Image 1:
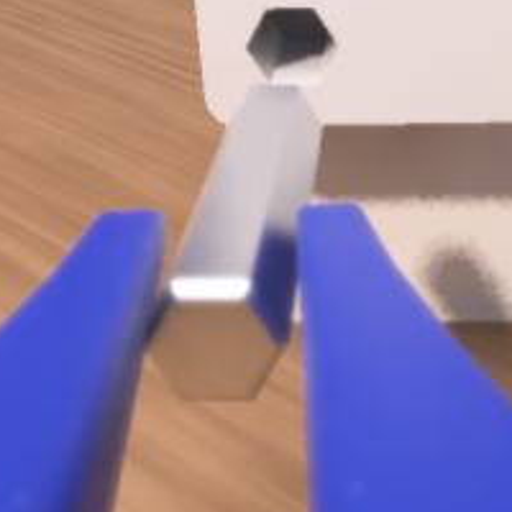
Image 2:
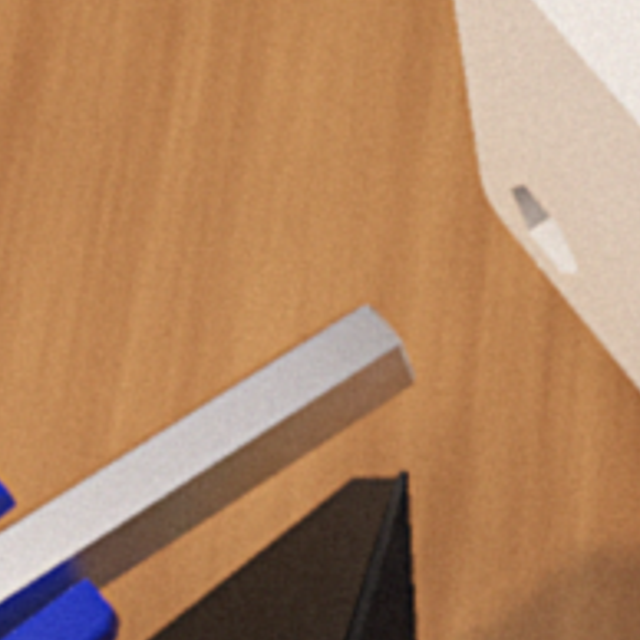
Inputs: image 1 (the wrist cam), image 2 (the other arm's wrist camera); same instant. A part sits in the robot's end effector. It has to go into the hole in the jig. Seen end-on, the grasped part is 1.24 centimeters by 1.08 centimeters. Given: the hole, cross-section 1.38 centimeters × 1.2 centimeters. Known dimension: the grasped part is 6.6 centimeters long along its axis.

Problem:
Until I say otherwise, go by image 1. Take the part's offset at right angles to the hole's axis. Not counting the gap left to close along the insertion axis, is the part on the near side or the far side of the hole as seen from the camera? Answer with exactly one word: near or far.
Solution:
far

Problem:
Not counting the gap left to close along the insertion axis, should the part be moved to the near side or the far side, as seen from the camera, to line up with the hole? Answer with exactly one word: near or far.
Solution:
near

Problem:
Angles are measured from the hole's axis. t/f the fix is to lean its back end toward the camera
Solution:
false
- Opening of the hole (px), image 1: (292, 46)
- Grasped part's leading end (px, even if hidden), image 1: (275, 123)
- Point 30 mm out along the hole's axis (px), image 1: (270, 134)
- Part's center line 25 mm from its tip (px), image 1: (258, 185)
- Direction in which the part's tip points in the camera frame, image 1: [0.07, -0.35, 0.94]
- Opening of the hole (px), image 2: (544, 229)
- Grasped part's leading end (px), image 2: (388, 342)
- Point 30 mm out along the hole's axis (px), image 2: (336, 371)
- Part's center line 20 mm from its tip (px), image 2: (246, 433)
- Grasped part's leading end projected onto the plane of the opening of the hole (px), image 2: (543, 235)
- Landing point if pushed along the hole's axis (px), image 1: (291, 58)
